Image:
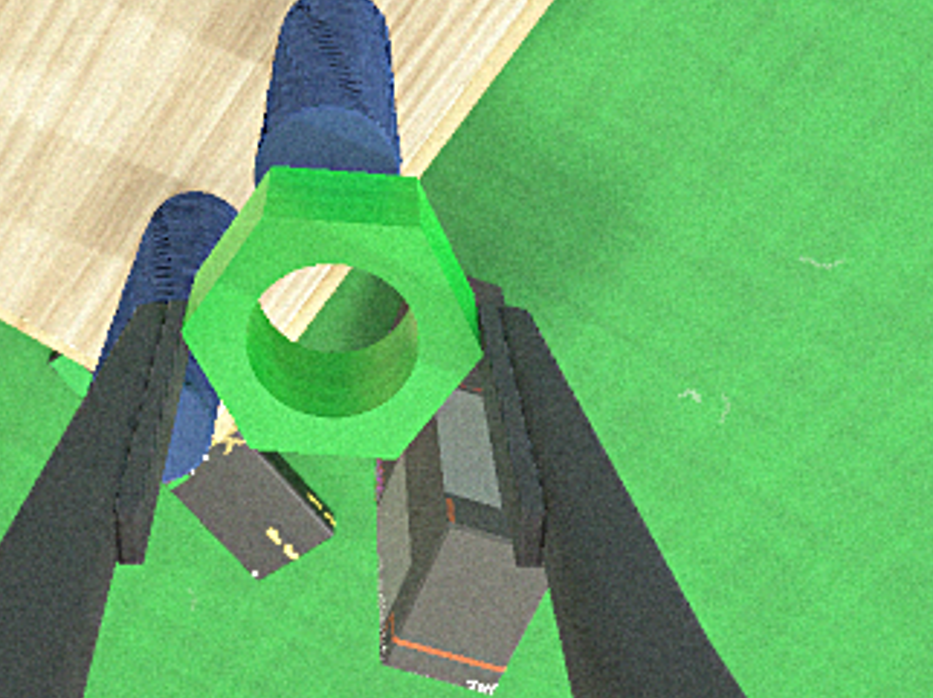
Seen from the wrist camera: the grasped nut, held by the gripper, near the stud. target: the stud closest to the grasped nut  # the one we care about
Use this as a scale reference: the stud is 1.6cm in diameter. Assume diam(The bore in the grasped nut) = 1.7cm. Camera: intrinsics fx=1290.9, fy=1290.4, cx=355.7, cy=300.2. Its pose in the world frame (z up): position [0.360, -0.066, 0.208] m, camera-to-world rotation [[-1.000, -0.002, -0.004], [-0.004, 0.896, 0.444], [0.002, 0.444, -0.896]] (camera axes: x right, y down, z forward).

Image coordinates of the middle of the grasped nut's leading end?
(335, 283)
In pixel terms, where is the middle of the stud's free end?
(327, 177)
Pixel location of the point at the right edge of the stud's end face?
(396, 180)
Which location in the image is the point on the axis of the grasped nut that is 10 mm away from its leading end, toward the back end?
(333, 326)
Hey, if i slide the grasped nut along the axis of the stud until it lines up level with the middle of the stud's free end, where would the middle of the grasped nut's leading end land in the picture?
(335, 273)
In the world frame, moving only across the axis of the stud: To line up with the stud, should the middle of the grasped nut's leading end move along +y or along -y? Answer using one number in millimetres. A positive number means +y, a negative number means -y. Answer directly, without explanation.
-11.0
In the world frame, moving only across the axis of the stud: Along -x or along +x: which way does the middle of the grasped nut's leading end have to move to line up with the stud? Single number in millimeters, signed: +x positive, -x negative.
+0.8
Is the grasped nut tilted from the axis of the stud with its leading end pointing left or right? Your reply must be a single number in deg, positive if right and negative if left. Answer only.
+1
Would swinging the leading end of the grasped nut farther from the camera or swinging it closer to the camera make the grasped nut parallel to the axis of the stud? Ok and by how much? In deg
0 deg
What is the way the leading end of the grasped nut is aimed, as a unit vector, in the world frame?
[-0.01, 0.00, -1.00]
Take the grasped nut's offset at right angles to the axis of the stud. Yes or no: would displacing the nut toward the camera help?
Yes
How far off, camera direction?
11.0 mm too far from the camera.
